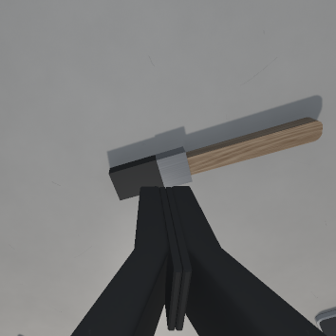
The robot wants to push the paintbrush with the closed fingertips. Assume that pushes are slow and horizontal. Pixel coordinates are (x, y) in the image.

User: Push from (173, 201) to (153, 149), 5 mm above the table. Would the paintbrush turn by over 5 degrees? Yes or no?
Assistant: Yes
